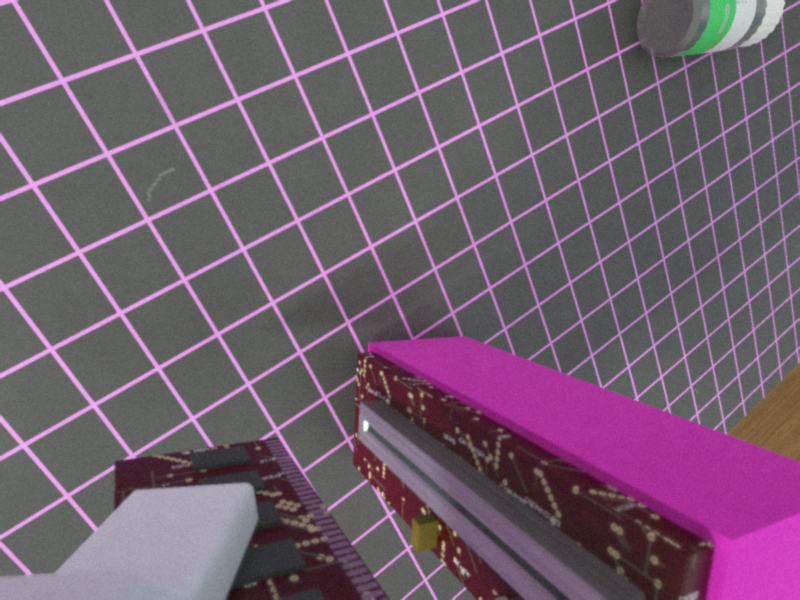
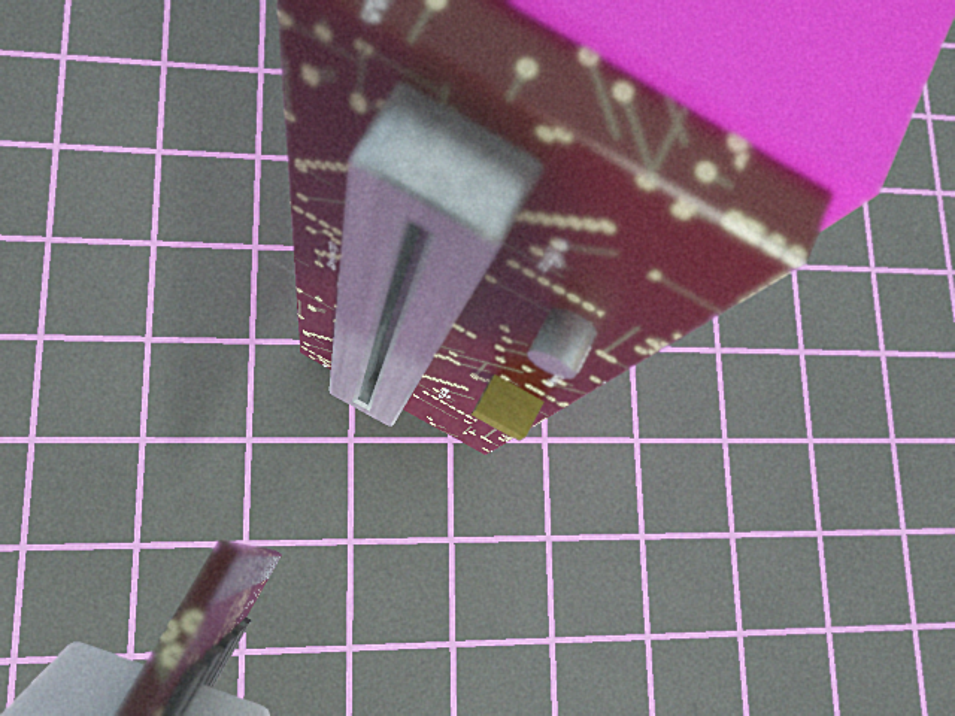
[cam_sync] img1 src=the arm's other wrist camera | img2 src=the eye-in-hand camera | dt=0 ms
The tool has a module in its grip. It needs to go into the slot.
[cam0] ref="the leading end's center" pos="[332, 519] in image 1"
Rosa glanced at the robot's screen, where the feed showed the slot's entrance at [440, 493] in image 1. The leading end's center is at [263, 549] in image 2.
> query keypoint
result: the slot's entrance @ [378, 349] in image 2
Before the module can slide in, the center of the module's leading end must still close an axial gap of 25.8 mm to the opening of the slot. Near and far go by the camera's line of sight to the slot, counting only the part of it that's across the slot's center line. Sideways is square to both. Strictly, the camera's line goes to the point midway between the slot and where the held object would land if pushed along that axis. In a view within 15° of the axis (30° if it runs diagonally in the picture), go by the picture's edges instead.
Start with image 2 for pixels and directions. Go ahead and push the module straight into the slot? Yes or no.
Yes. It's lined up and straight, so push it straight in.
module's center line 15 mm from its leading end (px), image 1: [256, 536]
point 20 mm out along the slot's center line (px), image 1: [358, 512]
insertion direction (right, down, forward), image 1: [0.89, -0.03, 0.46]
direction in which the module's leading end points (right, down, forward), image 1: [0.89, -0.03, 0.46]
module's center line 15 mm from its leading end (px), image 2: [188, 679]
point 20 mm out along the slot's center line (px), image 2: [290, 502]
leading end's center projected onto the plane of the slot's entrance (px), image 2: [378, 349]
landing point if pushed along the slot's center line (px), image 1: [441, 494]
